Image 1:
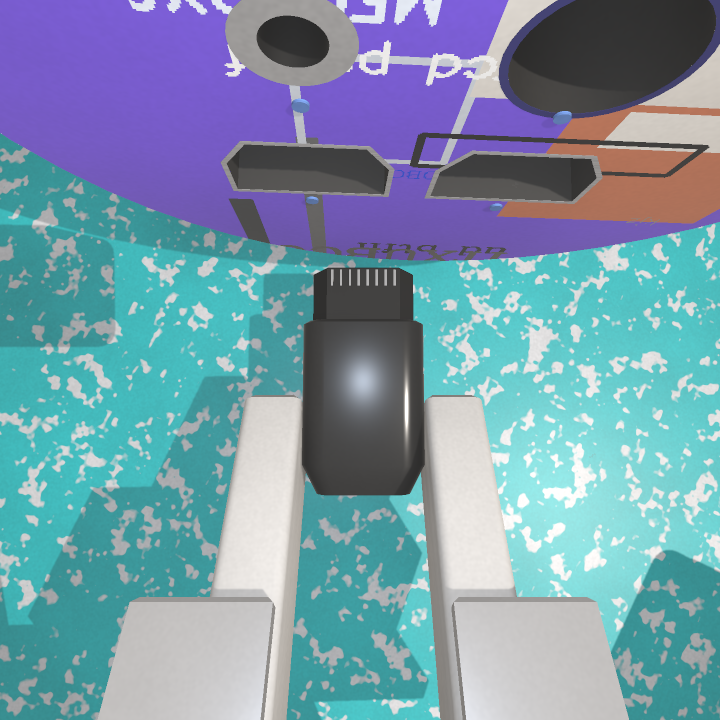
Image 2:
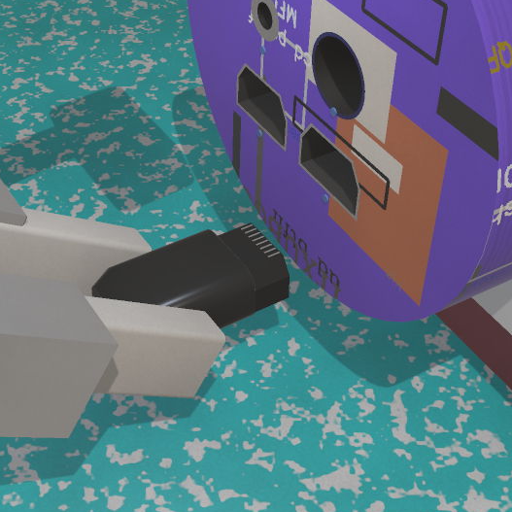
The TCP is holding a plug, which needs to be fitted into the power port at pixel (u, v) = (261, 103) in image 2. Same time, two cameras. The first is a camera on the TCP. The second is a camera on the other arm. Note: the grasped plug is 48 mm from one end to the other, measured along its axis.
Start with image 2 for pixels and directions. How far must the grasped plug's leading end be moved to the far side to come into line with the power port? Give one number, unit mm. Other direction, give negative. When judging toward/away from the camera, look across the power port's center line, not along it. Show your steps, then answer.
Image 2: leading end at (266, 255), power port at (261, 103)
Image 1: leading end at (363, 275), power port at (308, 171)
Let g be the gap along the axis, d the offset away from image 2's camera, and s the offset downward in image 2
s ≈ 38.0 mm
In image 2 it looks 11.2 mm out along the axis: 0.89 g + 0.45 d - 0.04 s = 11.2
In image 1 it looks 13.0 mm across the axis (right is positive): -0.66 d + 0.75 s = 13.0
Solving: g = 2.4 mm, d = 23.5 mm
Answer: -23.5
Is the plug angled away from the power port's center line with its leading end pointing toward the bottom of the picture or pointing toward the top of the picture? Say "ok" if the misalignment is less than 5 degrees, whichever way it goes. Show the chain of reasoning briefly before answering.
Leading end at (266, 255)
30 mm back along its center line: (169, 296)
If it were straight, that would be at (168, 294)
The difference has a component of 1.9 px toward the bottom of the picture
At about 3.85 px/mm, that's 1.9 / 3.85 = 0.5 mm
Its back end leans asin(0.5 / 30) = 1° that way, so its leading end points toward the top of the picture
Answer: ok
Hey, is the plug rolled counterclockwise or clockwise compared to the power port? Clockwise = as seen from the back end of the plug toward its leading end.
Counterclockwise
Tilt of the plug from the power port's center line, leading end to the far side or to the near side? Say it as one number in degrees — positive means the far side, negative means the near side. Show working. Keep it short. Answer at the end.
If it were straight, the plug would be seen about 66° from end-on
It's seen about 65° from end-on
Its back end leans 66 - 65 = 1° to the near side, so its leading end points to the far side
Answer: 1
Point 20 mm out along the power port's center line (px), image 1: (304, 309)
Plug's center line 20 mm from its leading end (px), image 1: (363, 363)
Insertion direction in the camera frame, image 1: [0.02, -0.99, 0.12]
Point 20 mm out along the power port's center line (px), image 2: (191, 126)
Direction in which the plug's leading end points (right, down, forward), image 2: [0.88, -0.32, 0.36]
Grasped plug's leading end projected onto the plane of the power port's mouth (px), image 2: (274, 252)
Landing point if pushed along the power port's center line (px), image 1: (363, 264)
